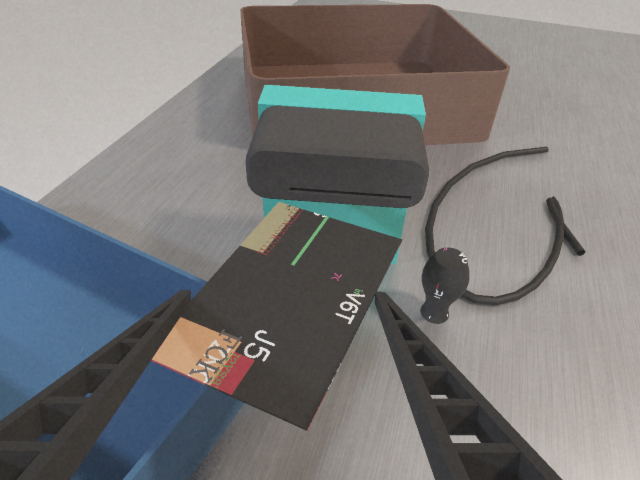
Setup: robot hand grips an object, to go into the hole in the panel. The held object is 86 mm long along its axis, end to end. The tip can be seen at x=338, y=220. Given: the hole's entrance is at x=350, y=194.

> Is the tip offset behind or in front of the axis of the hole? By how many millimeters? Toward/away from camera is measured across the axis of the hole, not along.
in front, 4.2 mm
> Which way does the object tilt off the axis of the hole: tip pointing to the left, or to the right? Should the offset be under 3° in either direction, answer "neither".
right
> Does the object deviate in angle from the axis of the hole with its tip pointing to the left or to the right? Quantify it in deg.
right, 20°
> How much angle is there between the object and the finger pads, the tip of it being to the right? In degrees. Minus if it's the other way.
25
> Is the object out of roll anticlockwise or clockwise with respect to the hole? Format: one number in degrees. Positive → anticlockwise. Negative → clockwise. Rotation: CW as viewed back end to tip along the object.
0
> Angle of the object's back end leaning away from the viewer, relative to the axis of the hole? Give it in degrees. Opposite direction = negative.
-1
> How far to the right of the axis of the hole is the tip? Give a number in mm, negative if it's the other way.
-4.6
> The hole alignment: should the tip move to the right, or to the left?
right
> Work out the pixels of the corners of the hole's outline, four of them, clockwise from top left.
x=292, y=188, x=408, y=197, x=408, y=199, x=292, y=190
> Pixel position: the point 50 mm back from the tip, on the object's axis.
x=280, y=304
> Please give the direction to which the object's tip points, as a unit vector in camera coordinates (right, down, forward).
[0.41, -0.58, 0.70]
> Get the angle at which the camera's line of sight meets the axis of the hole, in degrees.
36°
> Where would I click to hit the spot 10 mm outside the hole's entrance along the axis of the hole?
x=349, y=207
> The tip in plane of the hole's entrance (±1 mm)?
no
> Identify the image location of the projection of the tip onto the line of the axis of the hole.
x=349, y=229
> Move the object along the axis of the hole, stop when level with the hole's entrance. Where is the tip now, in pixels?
x=340, y=185
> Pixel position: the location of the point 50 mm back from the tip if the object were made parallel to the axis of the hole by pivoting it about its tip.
x=331, y=316
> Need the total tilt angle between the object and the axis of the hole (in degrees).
20°
